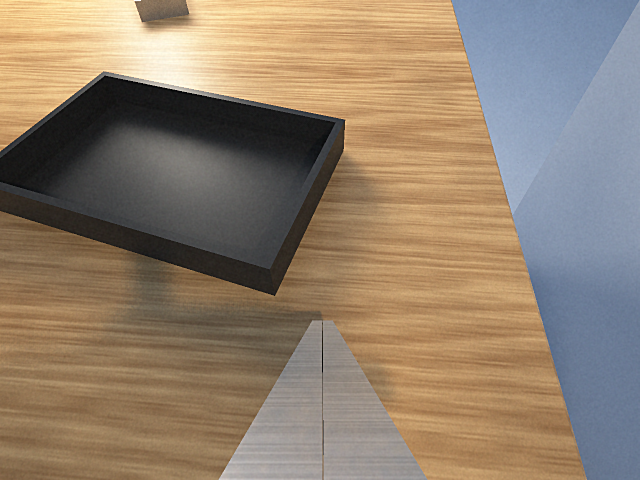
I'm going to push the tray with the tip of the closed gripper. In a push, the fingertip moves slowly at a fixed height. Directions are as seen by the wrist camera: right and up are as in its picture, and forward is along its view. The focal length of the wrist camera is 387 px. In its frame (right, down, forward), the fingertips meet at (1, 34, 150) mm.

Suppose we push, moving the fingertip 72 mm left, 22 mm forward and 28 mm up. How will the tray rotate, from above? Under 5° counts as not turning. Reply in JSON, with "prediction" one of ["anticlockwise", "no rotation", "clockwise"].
{"prediction": "no rotation"}
